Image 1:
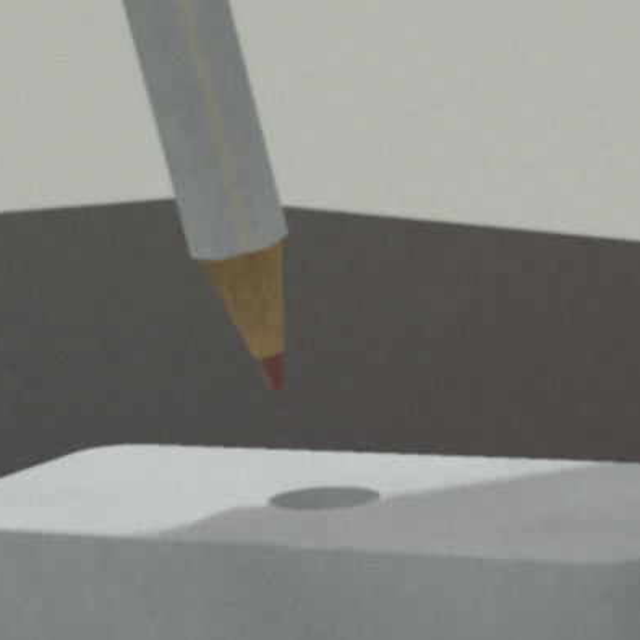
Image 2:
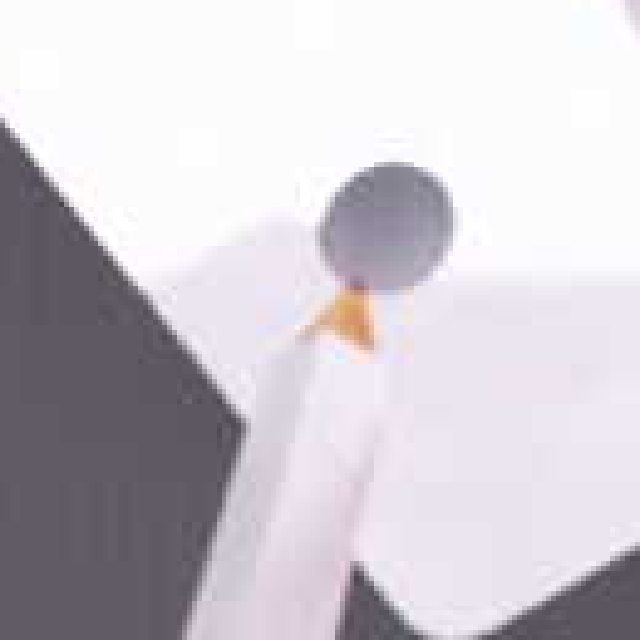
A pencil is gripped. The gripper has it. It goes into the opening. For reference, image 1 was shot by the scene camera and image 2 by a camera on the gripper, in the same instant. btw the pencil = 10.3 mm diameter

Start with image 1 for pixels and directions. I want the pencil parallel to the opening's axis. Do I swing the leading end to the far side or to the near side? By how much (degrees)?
near side, 6 deg

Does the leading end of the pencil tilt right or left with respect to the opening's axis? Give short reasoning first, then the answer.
Leading end at [277, 388]
30 mm back along its center line: [204, 111]
If it were straight, that would be at [260, 100]
The difference has a component of 55.3 px left
At about 9.8 px/mm, that's 55.3 / 9.8 = 5.6 mm
Its tail end leans asin(5.6 / 30) = 11° that way, so its leading end points right
So: right

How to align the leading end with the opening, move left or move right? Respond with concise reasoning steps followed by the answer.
Leading end at [277, 388], opening at [324, 497]
Gap along the axis ≈ 12.0 mm
Pushed straight in, it lands at [284, 499]
Its miss has a component of 39.7 px left
Scale that way ≈ 9.4 px/mm
Offset = 39.7 / 9.4 = 4.2 mm
So: right
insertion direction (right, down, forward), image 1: [0.05, 0.98, 0.18]
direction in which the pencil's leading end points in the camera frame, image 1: [0.22, 0.93, 0.29]
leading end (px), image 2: [356, 282]
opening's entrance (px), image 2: [387, 230]
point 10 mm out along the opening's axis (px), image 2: [397, 291]
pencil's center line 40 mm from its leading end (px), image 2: [275, 583]
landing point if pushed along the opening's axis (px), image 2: [345, 209]
